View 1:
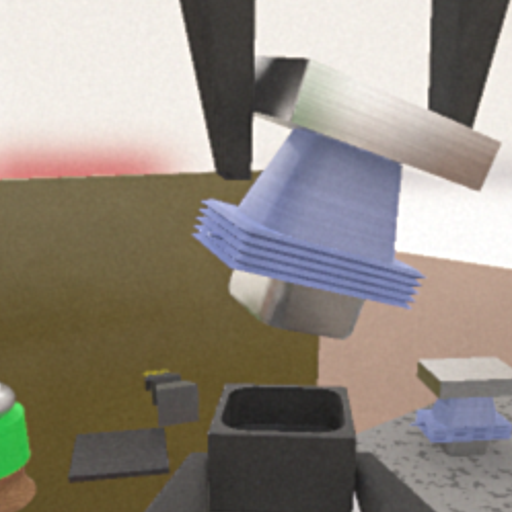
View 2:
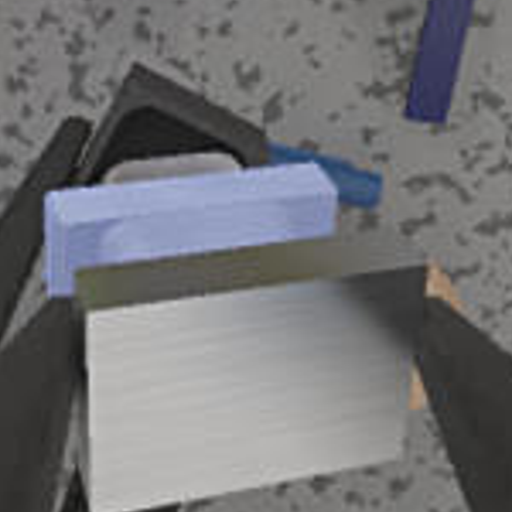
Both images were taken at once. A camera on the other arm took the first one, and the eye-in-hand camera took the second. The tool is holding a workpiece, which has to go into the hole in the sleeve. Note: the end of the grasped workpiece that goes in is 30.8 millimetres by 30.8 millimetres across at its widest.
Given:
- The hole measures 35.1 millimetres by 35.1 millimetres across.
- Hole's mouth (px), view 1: (283,407)
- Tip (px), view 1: (287,314)
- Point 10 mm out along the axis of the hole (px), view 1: (284,375)
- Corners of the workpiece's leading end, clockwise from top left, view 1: (224,287), (306,304), (353,342), (263,325)
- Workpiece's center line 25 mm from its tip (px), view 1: (317,230)
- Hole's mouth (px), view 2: (163,188)
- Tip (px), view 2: (169,216)
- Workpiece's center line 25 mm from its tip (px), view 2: (201,278)
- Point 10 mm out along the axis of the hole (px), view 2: (161,201)
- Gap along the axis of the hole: 27 mm
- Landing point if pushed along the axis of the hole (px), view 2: (172,176)
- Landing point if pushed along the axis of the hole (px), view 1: (285,402)
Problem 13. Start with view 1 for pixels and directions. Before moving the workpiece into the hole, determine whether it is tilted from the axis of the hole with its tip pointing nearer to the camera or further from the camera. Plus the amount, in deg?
Further, 2°
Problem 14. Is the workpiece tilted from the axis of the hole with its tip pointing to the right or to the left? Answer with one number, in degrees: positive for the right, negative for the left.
-18
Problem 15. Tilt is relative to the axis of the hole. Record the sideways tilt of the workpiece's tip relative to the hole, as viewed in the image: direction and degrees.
Left, 18°
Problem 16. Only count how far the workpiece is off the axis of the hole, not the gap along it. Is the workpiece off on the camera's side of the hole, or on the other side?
the other side
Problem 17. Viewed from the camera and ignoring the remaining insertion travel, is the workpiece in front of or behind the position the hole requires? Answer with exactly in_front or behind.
behind
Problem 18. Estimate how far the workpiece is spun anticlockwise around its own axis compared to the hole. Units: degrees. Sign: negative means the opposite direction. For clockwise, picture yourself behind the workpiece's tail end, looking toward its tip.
29
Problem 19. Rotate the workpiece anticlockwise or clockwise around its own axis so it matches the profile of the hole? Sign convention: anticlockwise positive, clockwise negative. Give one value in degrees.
-29
